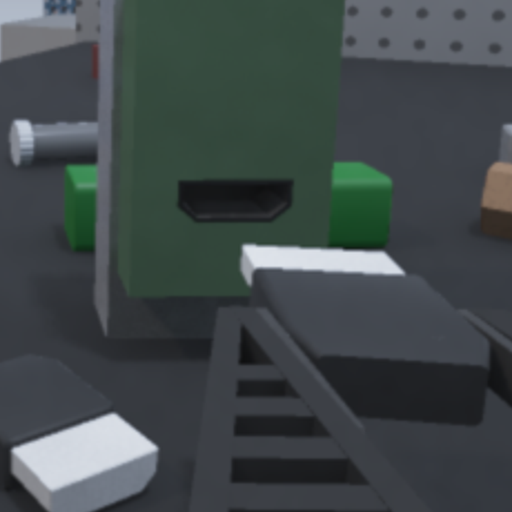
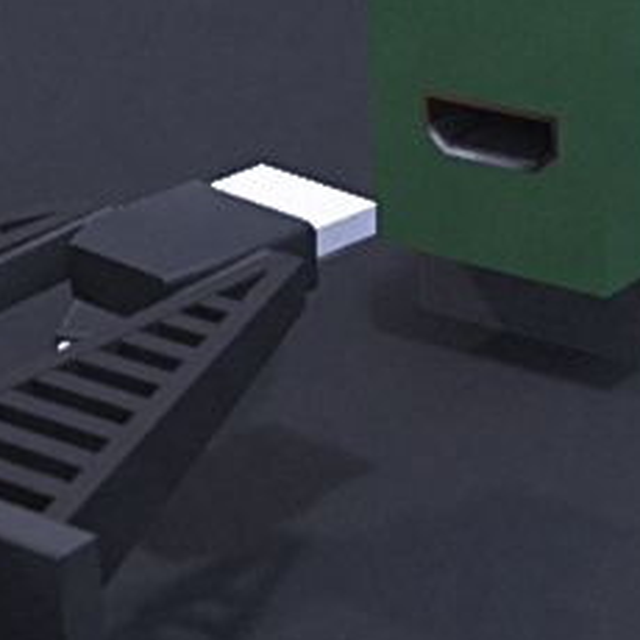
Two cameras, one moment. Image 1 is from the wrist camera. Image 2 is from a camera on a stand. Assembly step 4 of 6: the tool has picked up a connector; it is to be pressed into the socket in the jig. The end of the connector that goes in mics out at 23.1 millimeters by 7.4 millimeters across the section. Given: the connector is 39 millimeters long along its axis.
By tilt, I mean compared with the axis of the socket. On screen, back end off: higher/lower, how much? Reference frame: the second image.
Higher, 3.9°

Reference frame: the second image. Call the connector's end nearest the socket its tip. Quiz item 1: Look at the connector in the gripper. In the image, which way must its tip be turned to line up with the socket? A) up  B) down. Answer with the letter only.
A

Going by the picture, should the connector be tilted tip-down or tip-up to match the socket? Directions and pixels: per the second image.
tip-up

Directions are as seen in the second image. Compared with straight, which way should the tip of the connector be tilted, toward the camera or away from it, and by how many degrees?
Away from the camera, 6.1°

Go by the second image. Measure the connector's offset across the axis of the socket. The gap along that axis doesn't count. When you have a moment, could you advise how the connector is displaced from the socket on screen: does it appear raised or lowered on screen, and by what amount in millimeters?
Raised, 1.5 mm
